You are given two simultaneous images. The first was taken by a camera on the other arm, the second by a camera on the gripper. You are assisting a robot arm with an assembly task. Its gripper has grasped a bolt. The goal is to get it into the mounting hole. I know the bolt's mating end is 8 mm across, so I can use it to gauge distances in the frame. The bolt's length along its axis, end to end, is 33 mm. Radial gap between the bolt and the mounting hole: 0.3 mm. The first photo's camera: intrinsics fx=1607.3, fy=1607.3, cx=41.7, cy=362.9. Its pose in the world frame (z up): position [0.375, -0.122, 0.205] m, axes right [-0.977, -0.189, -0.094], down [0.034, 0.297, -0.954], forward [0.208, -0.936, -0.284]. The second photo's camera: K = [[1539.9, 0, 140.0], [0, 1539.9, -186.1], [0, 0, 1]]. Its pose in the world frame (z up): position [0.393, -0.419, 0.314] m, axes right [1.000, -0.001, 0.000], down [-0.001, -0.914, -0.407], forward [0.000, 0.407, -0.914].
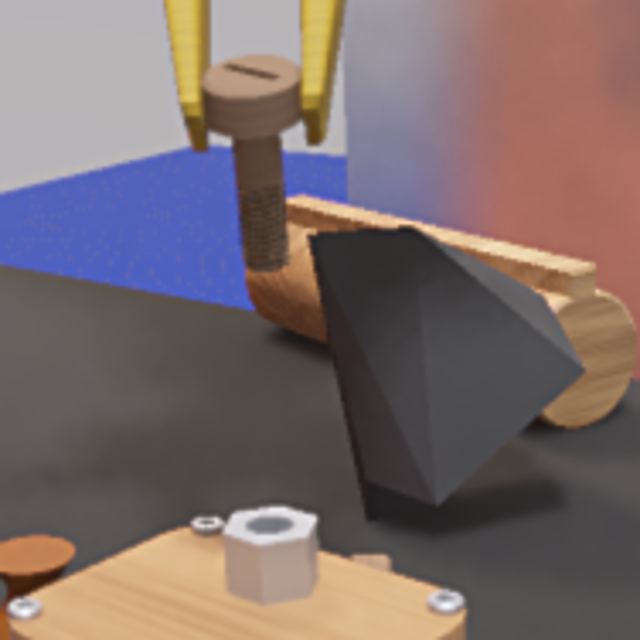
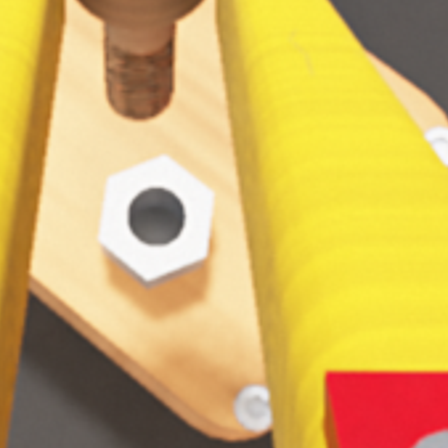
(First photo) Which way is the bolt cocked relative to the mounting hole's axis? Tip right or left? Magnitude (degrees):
1 degree right
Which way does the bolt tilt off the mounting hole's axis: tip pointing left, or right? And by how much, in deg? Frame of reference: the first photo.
1 degree right
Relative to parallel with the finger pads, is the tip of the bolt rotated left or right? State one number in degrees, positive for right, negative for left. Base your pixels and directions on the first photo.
0
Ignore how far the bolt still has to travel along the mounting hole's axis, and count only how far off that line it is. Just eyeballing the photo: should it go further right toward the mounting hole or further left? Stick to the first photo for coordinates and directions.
It should go further left.
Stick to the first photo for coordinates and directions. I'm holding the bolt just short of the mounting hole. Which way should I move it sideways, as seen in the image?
Left.
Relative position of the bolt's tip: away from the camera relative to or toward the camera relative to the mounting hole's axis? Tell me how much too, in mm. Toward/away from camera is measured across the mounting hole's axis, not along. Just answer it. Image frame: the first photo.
5.9 mm toward
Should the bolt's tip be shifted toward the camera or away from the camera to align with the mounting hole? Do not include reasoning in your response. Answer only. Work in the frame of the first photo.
away
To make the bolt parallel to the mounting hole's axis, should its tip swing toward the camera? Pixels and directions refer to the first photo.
yes
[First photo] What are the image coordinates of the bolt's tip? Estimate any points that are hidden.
(266, 261)
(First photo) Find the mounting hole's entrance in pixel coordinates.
(269, 524)
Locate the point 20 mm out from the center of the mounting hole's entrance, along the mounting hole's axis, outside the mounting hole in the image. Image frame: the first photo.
(263, 416)
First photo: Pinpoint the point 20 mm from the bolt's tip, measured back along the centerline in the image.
(257, 149)
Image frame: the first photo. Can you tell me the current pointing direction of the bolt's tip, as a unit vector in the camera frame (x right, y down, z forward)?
[0.15, 0.84, 0.53]
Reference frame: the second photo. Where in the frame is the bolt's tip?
(139, 92)
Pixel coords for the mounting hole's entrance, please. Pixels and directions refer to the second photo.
(156, 216)
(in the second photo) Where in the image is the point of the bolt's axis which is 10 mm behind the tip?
(139, 45)
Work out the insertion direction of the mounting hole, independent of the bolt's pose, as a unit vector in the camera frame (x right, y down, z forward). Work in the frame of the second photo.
[0.00, 0.41, 0.91]
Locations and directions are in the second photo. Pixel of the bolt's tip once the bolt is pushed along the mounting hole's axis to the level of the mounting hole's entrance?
(139, 175)
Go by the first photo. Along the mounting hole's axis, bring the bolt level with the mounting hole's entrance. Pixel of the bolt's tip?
(281, 537)
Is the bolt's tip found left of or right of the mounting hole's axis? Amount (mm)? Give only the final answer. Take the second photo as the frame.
2.4 mm left
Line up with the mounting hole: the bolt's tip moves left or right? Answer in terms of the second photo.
right
